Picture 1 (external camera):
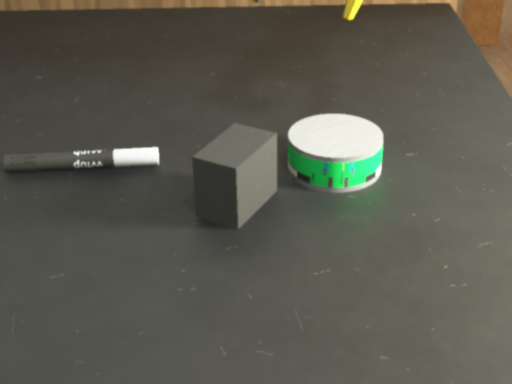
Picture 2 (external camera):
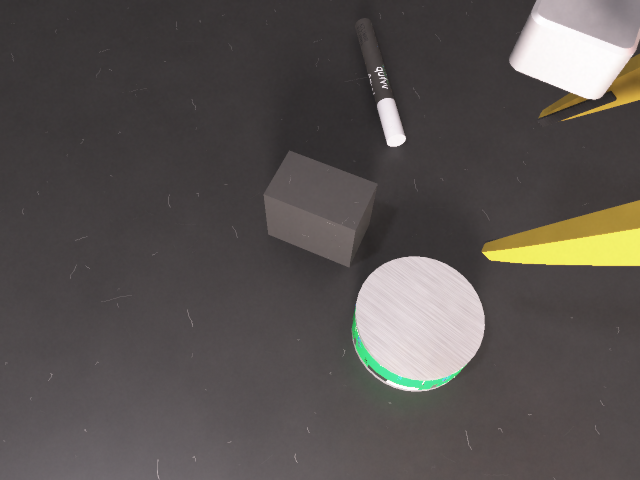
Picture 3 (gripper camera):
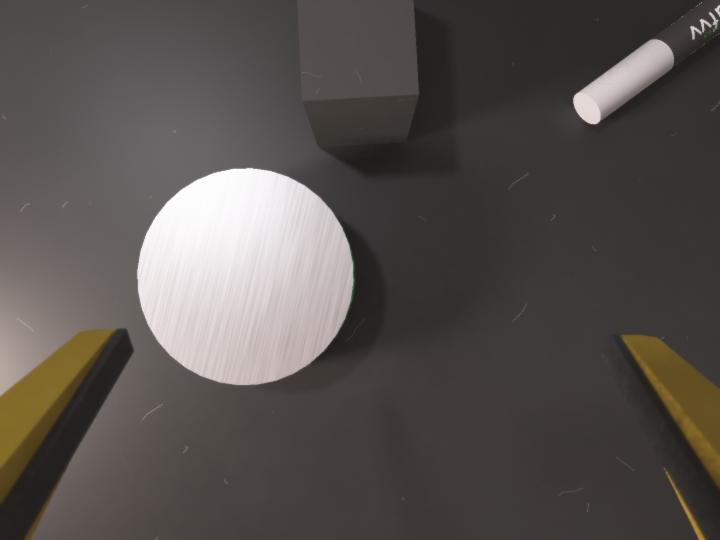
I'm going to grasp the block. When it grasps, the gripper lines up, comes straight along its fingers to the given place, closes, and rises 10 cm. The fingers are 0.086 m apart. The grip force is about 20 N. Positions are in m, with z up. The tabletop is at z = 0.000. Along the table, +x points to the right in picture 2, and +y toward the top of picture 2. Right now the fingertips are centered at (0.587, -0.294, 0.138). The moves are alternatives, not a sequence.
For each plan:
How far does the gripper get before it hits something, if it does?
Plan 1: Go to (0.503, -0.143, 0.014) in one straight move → About 0.137 m
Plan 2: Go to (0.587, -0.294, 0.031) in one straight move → About 0.103 m
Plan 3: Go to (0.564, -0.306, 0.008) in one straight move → About 0.105 m
